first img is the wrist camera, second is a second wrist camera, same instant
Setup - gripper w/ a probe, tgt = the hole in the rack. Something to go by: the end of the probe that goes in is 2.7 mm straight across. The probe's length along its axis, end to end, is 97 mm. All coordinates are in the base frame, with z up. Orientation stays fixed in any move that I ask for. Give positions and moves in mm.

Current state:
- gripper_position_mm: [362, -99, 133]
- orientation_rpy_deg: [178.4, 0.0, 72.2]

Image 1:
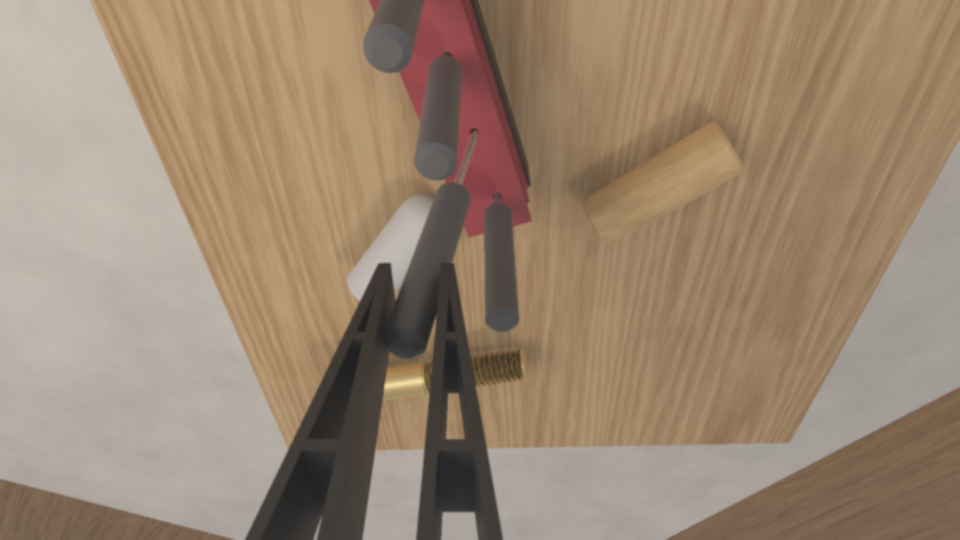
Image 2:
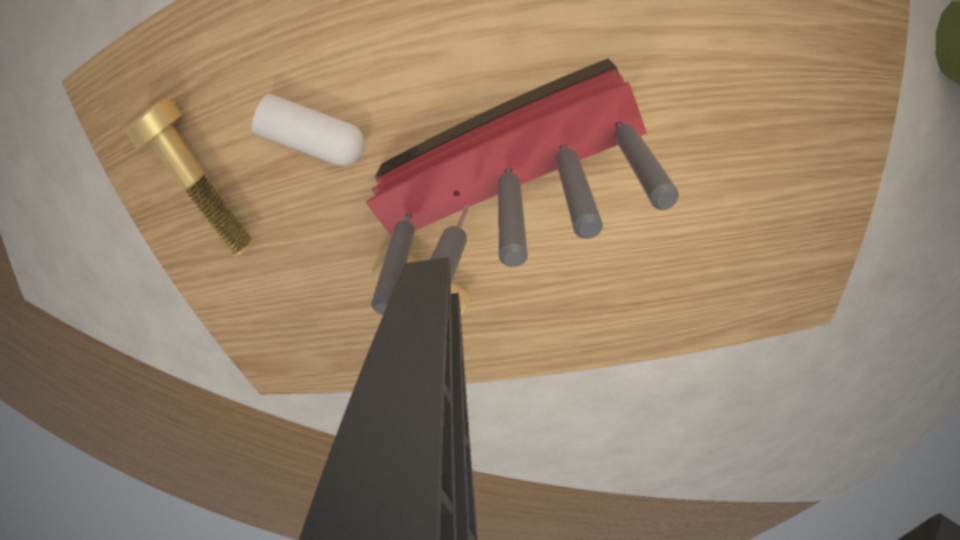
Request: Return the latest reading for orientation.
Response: [178.4, 0.0, 72.2]

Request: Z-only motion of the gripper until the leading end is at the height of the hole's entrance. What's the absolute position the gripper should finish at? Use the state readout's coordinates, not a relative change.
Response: [362, -99, 122]
